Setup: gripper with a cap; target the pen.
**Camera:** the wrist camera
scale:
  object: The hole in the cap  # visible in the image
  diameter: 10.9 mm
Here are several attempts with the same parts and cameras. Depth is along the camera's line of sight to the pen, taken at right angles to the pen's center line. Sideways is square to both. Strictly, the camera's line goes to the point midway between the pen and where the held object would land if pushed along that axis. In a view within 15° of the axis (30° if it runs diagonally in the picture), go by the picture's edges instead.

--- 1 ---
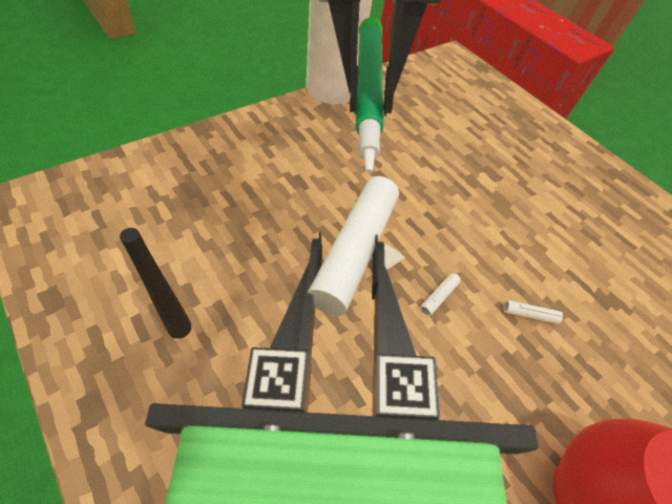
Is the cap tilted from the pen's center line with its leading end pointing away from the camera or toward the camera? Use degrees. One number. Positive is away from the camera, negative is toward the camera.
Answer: 4
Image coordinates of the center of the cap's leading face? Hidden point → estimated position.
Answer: [382, 189]
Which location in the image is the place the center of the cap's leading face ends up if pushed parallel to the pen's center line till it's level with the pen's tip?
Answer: [382, 173]

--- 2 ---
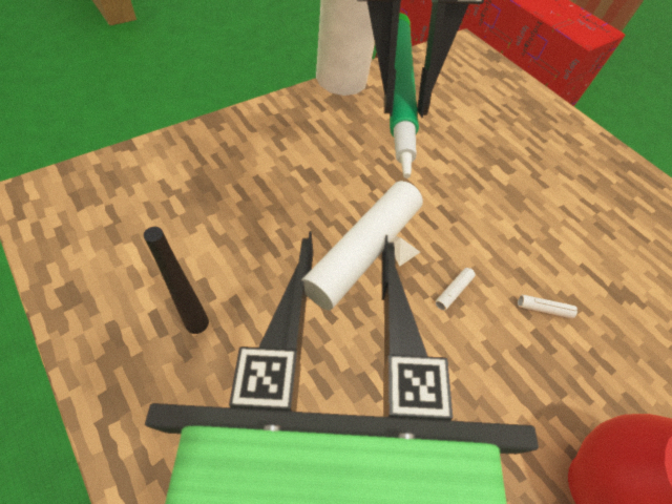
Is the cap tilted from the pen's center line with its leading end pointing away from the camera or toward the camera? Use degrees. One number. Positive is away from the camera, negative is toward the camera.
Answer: 9
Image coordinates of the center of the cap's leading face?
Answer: [407, 195]
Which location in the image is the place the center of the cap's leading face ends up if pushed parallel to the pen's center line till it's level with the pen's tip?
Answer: [406, 175]

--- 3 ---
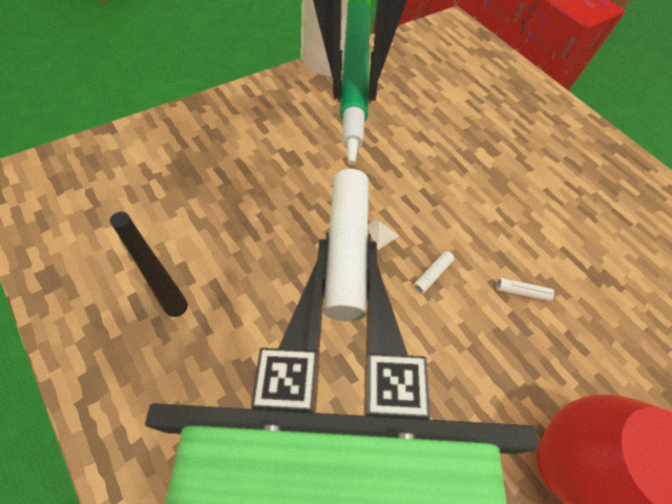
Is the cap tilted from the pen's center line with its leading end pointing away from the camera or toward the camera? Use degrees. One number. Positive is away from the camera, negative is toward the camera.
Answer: 0
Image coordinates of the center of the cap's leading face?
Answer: [350, 180]
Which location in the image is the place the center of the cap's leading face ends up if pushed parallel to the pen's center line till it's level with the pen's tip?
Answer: [351, 162]

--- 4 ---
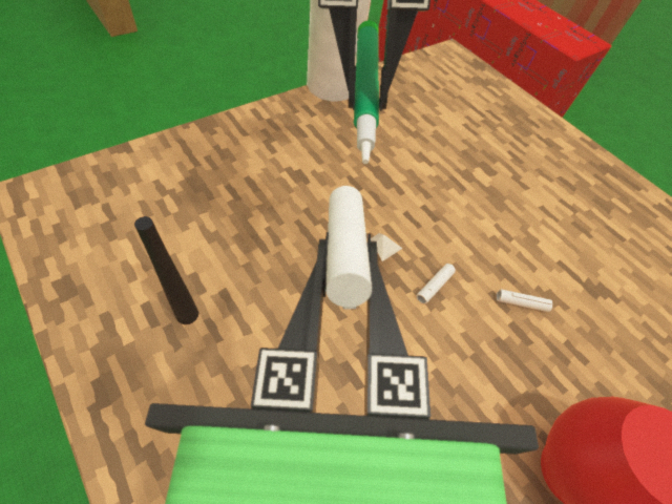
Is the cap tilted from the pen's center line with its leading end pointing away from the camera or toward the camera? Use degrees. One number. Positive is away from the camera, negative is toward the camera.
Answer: 19
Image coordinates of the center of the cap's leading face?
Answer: [345, 200]
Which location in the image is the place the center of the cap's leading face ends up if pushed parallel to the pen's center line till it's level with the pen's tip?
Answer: [348, 158]

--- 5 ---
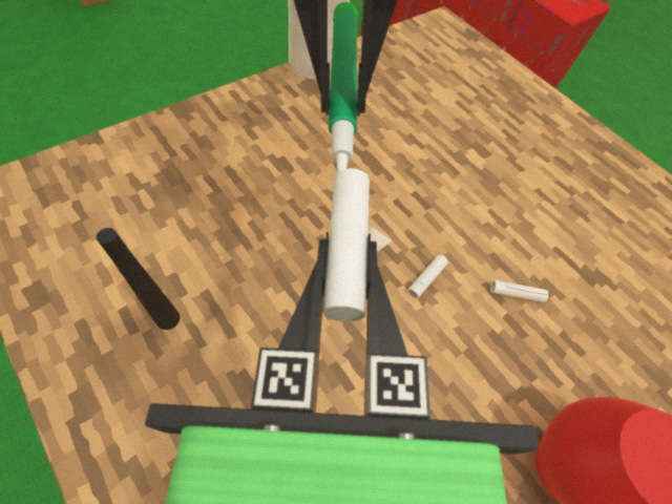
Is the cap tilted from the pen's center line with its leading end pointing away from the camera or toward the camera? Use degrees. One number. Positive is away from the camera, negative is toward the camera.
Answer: -1
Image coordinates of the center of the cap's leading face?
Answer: [351, 180]
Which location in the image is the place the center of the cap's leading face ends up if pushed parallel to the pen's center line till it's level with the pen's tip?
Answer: [351, 176]

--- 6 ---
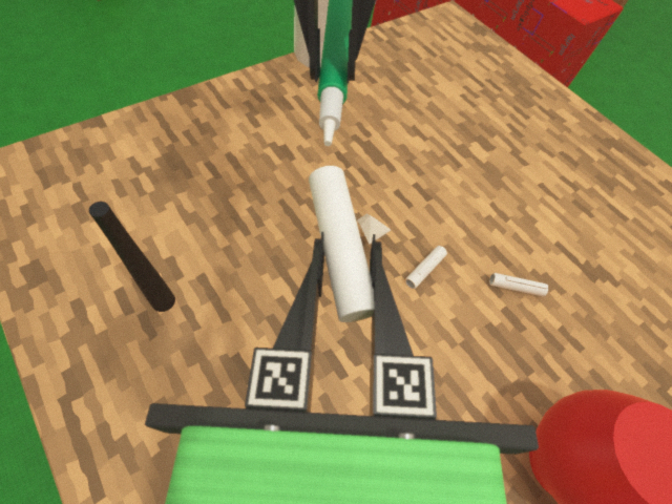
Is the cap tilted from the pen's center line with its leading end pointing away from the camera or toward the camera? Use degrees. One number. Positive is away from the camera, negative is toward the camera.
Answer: -6
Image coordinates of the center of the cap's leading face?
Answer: [326, 176]
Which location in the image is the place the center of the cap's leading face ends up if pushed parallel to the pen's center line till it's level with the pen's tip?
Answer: [328, 152]

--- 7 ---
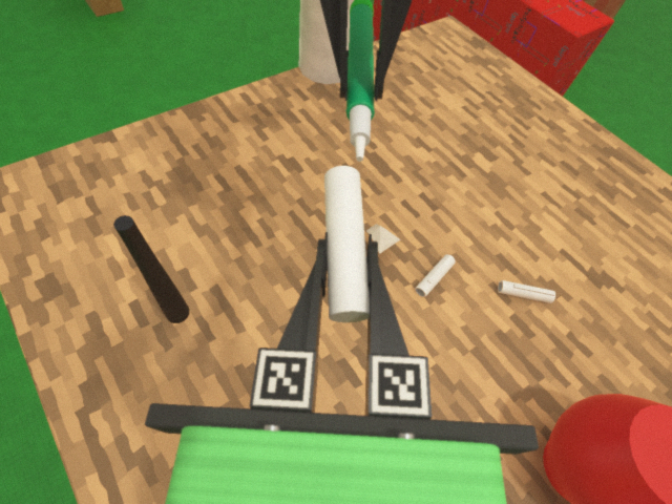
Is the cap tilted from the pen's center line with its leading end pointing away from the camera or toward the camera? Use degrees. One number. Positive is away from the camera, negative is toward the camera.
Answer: -7
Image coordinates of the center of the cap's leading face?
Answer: [342, 176]
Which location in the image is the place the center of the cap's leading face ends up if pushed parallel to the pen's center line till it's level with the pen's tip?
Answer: [343, 153]

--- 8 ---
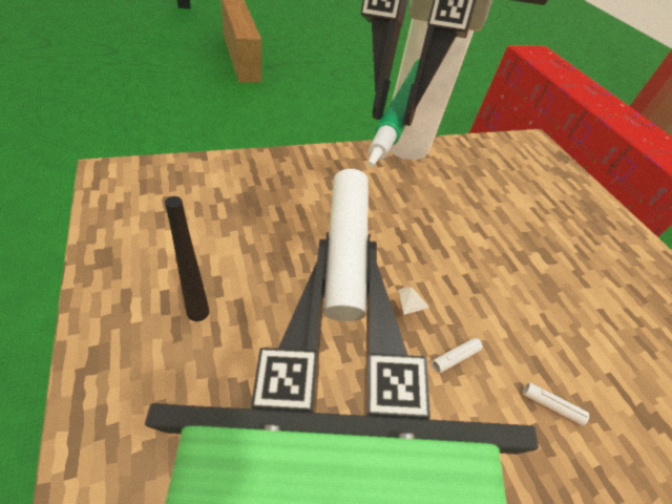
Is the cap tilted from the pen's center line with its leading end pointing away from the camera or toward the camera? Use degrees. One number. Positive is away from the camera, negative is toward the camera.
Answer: -7
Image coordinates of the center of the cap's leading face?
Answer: [350, 180]
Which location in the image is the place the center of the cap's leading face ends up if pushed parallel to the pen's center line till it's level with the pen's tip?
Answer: [367, 151]
